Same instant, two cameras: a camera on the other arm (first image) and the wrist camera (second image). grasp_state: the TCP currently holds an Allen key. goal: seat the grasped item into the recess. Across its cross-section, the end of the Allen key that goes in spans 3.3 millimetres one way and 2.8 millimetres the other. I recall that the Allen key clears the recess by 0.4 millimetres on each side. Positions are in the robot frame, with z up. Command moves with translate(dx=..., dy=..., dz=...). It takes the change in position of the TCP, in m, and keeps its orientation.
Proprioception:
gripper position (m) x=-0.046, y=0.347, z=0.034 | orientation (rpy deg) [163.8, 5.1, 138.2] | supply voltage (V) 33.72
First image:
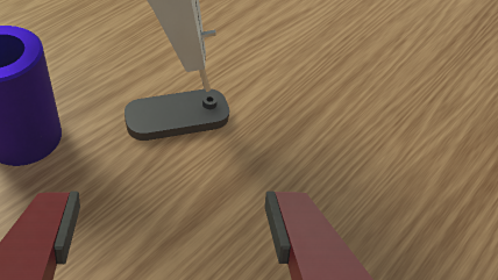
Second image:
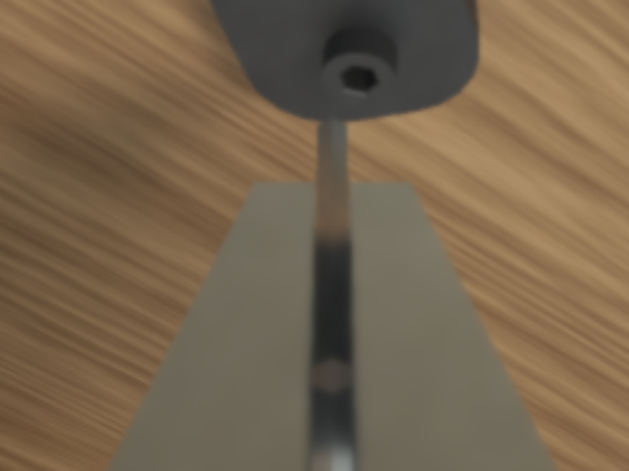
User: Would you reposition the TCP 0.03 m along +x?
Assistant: translate(dx=0.030, dy=0.000, dz=0.000)

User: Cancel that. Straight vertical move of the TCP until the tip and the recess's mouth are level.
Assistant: translate(dx=0.000, dy=0.000, dz=-0.008)

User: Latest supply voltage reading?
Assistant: 33.72 V
